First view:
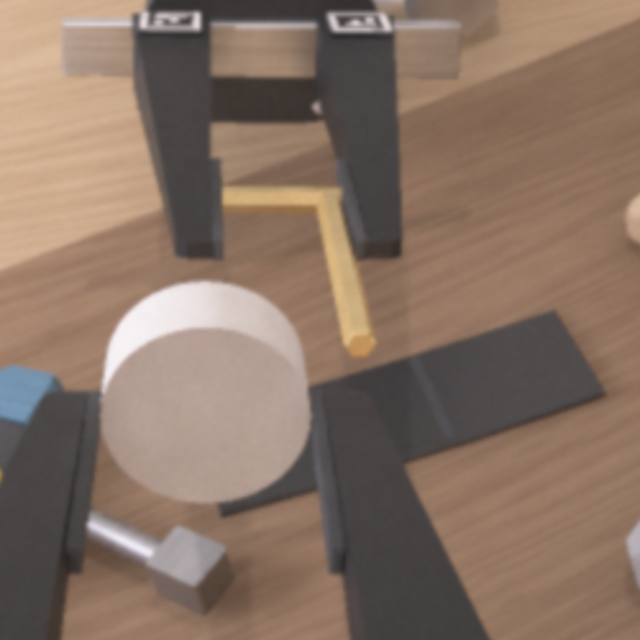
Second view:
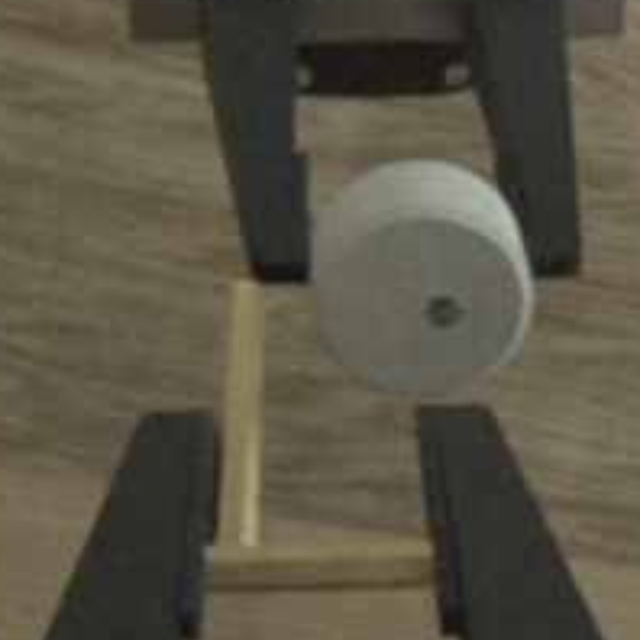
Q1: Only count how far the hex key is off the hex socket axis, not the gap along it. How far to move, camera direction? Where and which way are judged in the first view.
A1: 1.0 mm away from the camera.

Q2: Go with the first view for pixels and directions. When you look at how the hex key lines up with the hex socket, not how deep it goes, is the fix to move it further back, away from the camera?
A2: Yes

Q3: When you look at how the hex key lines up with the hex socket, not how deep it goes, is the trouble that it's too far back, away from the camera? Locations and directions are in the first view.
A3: No

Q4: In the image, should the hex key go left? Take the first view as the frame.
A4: Yes

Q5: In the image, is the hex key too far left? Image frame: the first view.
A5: No
